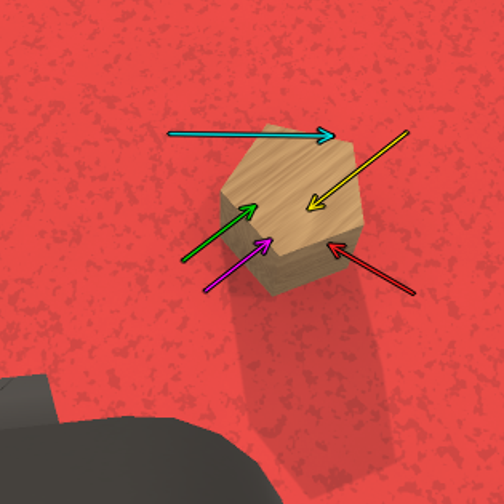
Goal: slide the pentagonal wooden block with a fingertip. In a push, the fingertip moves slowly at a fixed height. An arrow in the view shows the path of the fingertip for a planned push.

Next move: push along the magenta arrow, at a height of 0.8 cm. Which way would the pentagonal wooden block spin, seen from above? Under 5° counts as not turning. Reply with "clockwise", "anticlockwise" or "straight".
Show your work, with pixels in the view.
The push goes from (205, 290) to (269, 240).
In the view, it goes mostly right.
The center of mass is at (292, 211). Projected to the push's height, it's at (289, 224).
The push's line passes through the center of mass.
Pushing right, through the center of mass, slides it with almost no turn.
Answer: straight
